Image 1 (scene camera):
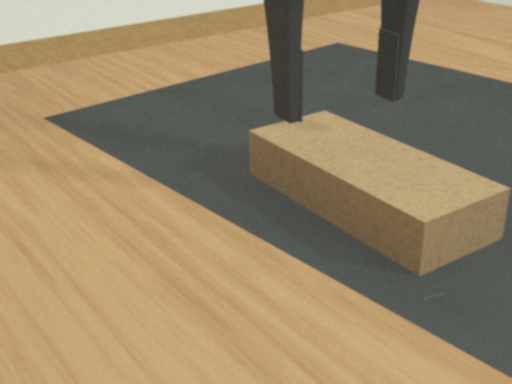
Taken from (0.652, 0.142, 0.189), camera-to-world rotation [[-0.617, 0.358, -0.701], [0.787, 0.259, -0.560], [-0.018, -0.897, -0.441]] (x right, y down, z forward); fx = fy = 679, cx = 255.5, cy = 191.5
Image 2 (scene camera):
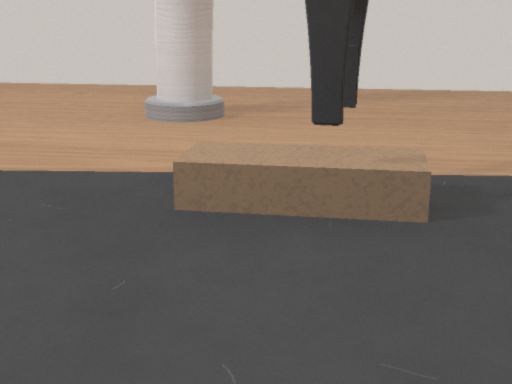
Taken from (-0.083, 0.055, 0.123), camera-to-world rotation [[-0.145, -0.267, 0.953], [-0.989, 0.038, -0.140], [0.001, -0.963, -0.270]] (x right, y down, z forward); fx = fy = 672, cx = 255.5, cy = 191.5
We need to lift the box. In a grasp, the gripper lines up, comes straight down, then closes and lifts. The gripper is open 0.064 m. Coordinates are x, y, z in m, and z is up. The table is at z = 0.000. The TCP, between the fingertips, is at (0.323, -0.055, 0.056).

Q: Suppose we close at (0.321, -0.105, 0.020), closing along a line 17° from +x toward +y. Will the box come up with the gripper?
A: No
